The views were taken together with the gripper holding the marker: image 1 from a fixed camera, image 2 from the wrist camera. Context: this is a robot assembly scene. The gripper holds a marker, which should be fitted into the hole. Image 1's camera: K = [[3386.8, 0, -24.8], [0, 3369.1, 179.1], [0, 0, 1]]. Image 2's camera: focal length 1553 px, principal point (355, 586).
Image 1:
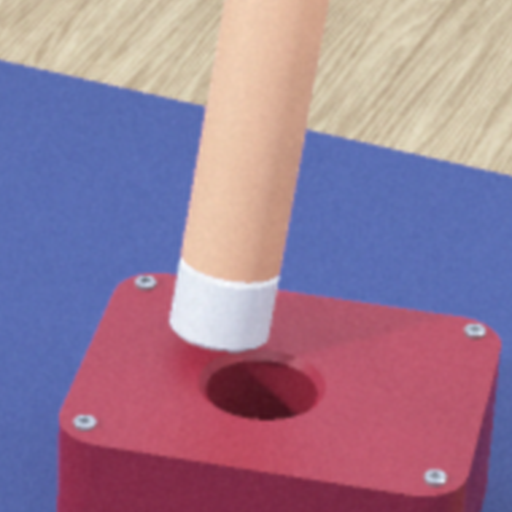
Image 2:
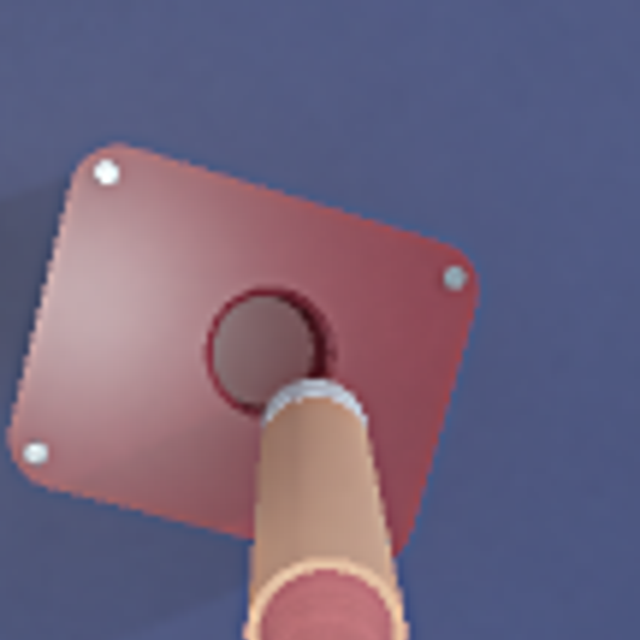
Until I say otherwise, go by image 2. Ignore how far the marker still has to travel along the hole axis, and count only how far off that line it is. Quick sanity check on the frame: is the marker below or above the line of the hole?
Below
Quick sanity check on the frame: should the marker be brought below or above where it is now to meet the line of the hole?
Above
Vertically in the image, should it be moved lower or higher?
Higher
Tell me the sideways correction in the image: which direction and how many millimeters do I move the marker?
Left, 7.3 mm
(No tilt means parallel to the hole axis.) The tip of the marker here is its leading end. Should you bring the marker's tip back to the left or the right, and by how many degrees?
The left, 7°
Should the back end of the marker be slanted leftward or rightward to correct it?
It should be slanted rightward.
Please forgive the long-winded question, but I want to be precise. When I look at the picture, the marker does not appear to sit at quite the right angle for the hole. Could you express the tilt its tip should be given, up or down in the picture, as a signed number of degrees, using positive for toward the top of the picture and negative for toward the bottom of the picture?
-9°
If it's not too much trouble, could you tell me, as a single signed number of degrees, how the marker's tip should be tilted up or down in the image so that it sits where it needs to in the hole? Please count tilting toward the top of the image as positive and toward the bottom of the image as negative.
-9°
